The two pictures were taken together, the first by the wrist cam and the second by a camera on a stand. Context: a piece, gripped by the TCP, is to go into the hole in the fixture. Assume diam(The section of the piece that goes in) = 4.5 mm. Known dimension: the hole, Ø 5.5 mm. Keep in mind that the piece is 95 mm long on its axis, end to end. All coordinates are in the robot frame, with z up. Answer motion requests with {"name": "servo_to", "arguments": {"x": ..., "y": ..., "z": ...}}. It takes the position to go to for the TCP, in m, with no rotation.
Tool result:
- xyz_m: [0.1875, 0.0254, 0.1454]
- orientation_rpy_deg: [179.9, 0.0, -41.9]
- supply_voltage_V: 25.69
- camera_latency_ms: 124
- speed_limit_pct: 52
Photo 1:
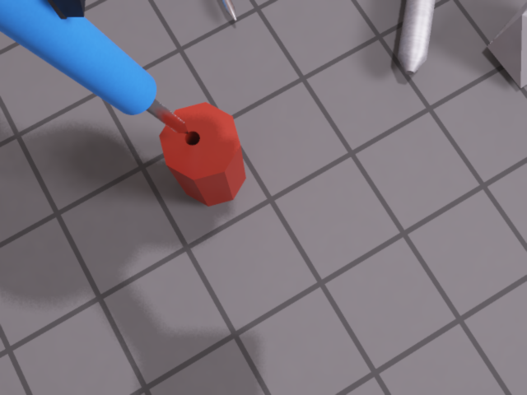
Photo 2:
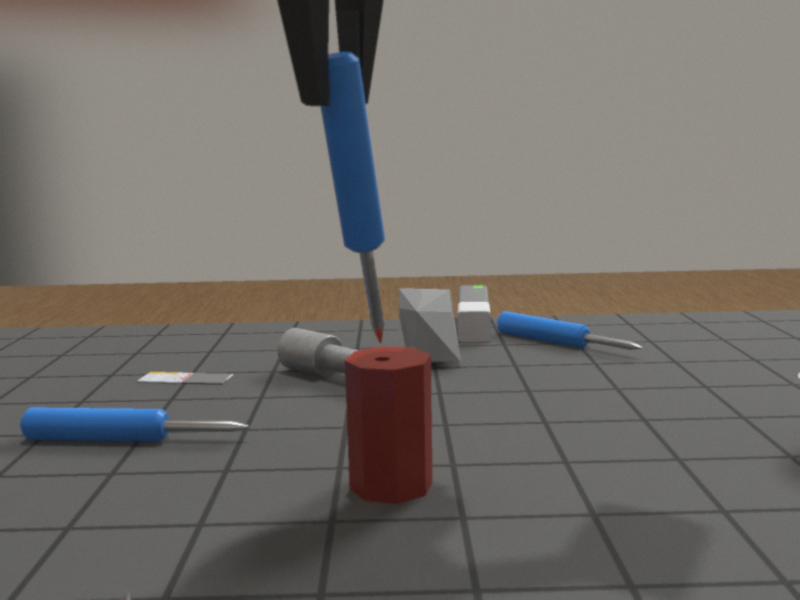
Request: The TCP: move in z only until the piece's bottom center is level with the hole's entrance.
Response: {"name": "servo_to", "arguments": {"x": 0.1875, "y": 0.0254, "z": 0.1394}}
